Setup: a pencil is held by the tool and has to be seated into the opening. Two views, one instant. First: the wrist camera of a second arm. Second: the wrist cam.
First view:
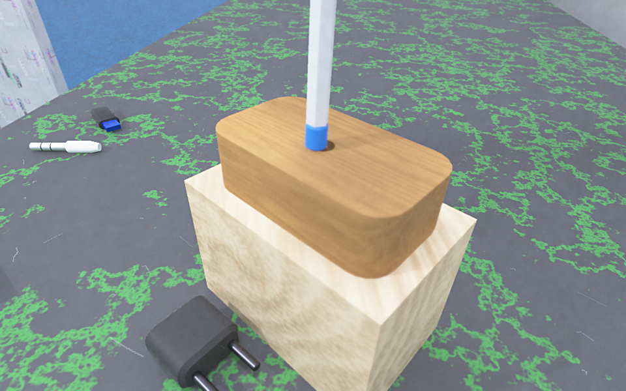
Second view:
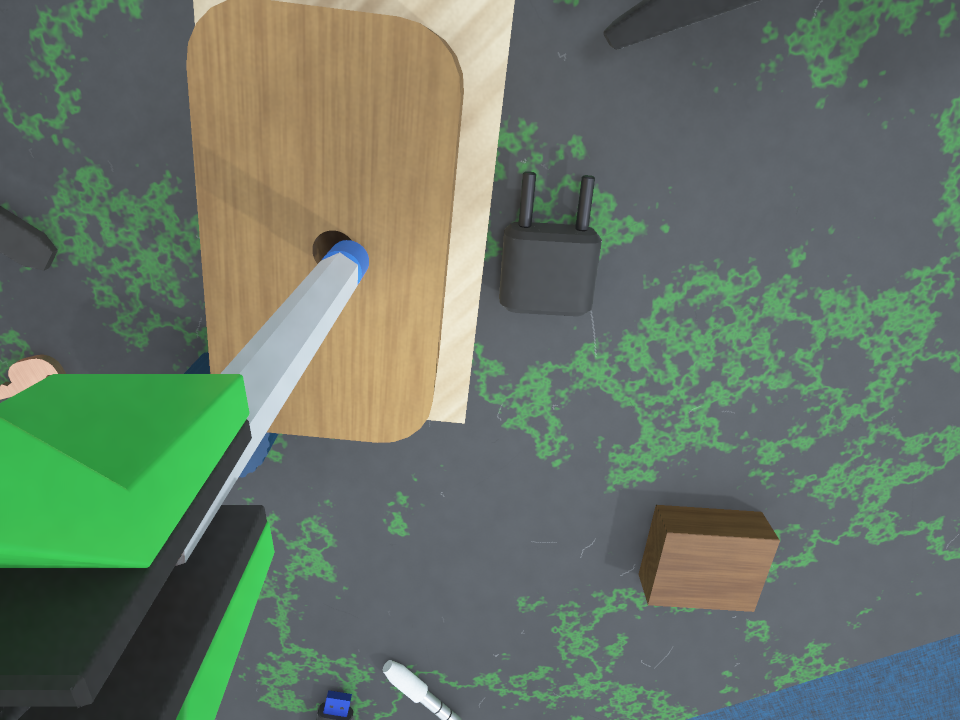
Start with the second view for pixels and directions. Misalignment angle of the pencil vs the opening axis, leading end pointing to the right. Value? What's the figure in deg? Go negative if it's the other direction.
1
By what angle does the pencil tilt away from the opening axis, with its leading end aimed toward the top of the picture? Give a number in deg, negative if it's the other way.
0
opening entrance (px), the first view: [323, 145]
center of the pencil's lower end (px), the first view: [315, 147]
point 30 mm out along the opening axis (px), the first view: [327, 62]
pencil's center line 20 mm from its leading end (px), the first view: [318, 93]
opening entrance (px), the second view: [334, 252]
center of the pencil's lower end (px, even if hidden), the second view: [350, 258]
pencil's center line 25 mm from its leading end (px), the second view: [318, 301]
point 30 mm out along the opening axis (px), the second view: [293, 305]
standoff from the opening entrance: 0 mm
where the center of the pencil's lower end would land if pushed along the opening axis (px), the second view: [350, 258]
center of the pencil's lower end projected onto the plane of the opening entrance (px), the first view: [315, 147]
